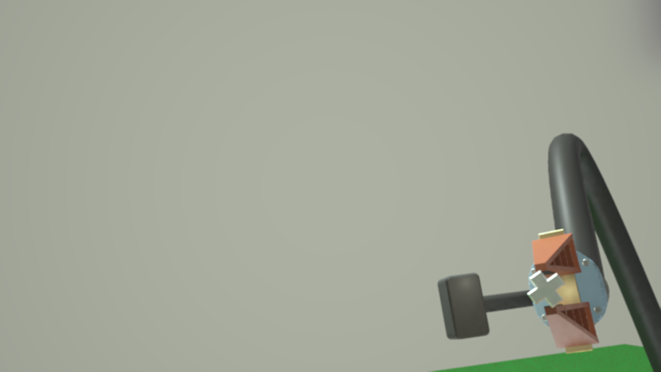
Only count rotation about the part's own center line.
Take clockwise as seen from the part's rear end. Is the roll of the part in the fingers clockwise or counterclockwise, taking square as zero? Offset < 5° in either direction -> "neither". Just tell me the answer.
clockwise
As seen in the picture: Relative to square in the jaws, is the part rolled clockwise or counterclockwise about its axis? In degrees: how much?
25° counterclockwise
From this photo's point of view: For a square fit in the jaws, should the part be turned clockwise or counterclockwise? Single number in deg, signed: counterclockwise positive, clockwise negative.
-25
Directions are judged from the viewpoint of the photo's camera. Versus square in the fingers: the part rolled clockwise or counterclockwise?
counterclockwise
